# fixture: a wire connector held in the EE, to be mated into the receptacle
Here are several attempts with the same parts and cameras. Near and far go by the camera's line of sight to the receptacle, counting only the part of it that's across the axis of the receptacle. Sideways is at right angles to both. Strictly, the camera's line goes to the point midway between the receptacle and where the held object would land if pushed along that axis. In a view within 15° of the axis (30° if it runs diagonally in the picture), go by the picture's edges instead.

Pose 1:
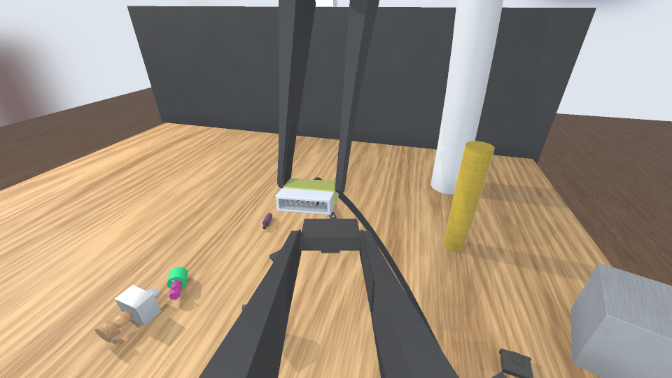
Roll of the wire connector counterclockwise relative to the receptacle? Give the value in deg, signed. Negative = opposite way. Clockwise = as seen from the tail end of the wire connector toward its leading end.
-1
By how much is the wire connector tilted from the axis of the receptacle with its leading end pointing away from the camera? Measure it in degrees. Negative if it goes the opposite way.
12
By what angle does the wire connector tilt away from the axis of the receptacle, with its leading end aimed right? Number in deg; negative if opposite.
-7
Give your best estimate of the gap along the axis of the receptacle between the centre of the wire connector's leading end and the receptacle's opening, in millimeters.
7.6

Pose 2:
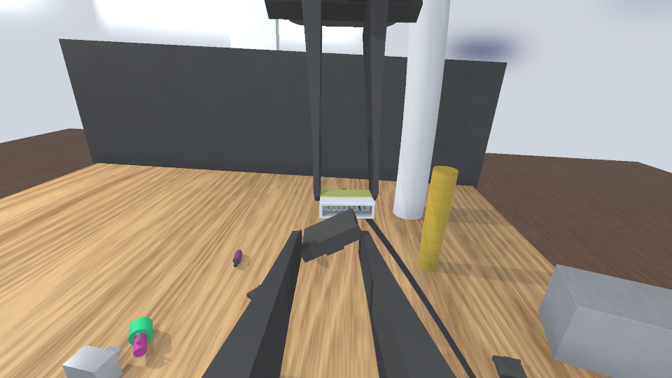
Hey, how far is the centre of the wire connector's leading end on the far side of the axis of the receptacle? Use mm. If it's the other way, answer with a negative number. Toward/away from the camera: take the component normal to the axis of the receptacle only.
1.0
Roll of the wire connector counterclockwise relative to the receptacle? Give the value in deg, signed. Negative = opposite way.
25
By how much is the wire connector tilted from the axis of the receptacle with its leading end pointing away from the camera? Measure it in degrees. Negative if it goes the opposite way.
-2
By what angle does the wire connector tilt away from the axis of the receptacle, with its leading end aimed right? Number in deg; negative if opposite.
-1
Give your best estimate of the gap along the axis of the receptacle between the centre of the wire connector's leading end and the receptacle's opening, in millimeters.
10.1

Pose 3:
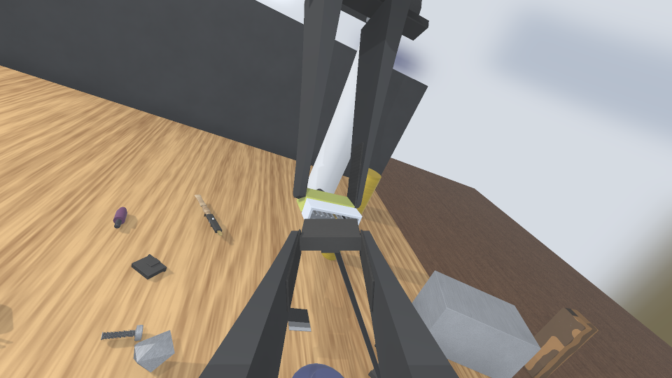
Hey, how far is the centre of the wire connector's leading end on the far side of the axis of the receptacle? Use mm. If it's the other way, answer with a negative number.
-2.0
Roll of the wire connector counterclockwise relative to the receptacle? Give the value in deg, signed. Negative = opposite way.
19
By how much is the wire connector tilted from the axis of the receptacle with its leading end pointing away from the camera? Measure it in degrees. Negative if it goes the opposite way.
15
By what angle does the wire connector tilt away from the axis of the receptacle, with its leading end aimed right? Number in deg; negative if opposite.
11
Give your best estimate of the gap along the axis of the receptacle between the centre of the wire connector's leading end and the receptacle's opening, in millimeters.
4.1

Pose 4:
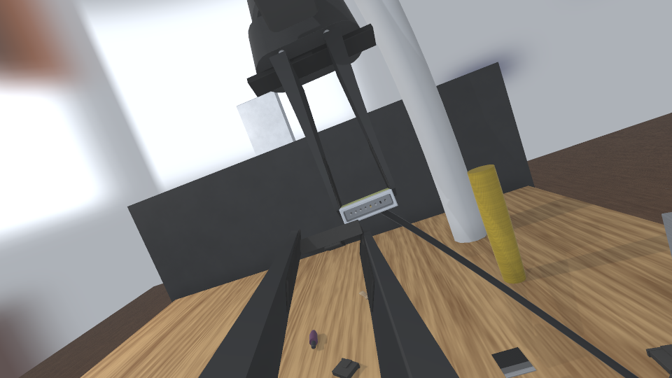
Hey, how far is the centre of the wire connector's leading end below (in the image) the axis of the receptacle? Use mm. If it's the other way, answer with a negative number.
13.5
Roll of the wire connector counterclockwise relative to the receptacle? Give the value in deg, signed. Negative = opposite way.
-2
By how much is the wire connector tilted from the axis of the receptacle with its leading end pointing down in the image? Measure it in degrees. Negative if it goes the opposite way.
15
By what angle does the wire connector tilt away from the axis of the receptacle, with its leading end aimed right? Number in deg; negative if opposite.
6
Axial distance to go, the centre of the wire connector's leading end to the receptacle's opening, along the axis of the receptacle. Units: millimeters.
Can't tell exactly when looking along the axis: about 5 to 20 mm. A look from the side would settle it.

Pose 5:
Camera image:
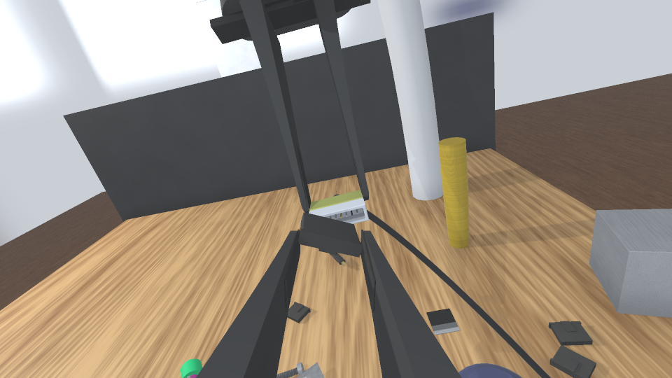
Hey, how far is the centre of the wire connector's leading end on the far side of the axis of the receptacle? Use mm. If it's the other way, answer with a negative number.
0.9
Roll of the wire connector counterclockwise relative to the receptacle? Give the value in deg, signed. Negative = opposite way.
-31
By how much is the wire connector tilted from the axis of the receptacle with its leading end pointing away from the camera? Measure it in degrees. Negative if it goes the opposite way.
-2
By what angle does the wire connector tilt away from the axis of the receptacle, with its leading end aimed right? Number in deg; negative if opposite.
-4
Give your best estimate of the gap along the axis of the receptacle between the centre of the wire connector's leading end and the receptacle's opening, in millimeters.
1.9

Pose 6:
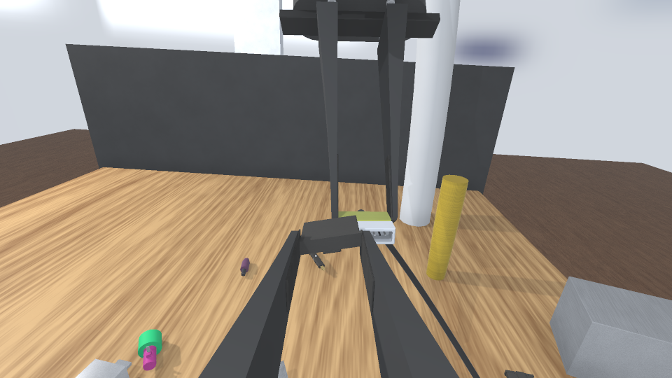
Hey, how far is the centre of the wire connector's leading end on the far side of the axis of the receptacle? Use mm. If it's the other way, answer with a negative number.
-10.4
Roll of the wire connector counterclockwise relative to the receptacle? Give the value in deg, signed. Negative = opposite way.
9
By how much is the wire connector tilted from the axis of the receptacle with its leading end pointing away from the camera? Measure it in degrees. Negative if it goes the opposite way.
0
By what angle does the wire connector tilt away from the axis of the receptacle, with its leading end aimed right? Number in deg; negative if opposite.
0
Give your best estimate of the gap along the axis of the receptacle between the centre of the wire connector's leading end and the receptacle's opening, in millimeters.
4.0

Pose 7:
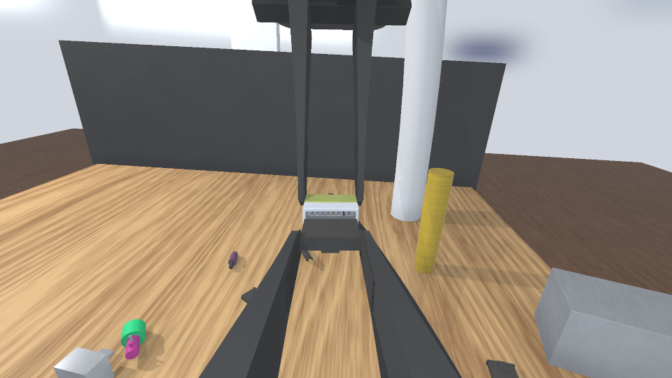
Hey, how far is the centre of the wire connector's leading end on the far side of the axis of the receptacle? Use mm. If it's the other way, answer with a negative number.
0.0
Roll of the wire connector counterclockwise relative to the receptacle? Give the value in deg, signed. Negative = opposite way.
0
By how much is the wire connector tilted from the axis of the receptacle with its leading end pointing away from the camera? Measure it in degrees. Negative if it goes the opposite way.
0
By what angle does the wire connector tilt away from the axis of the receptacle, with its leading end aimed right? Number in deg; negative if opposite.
0
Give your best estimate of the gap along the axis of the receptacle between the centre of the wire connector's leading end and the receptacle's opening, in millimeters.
8.5
